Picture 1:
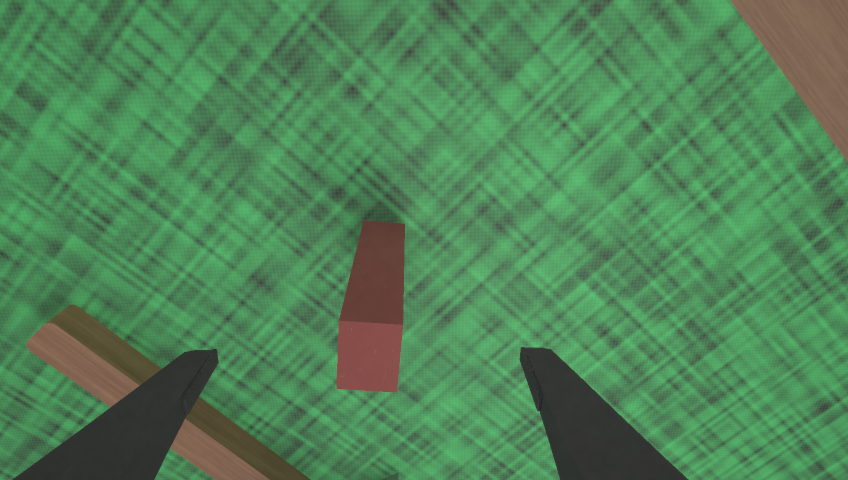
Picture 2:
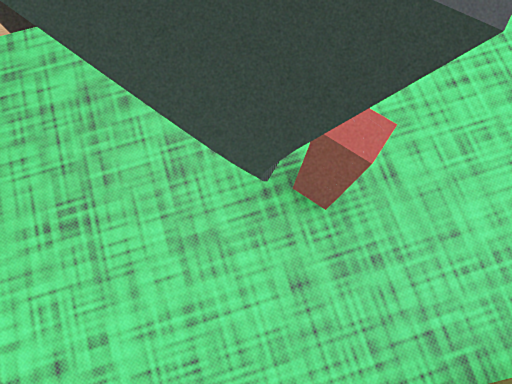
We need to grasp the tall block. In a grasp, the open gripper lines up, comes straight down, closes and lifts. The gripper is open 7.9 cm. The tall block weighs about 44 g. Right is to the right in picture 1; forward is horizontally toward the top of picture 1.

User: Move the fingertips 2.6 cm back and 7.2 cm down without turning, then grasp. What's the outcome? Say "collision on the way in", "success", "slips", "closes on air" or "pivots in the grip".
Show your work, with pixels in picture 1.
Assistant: Open fingertips: (287, 307) and (479, 306)
Their height above the table: 4.7 cm
Way in: clear.
The fingers overlap it by 4.6 cm from their tips.
Width at the pads: 1.9 cm
Once gripped, the pads press on it head-on.
Weight: about 44 g
Center of mass: (377, 290), 0.7 cm horizontally from the middle of where it's gripped
The pads can hold that.
Answer: success

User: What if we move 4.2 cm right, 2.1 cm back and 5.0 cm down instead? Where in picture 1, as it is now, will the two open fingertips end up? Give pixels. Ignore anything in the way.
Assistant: (388, 322) and (601, 321)

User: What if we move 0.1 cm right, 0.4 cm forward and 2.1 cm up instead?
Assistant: (188, 394) and (546, 390)
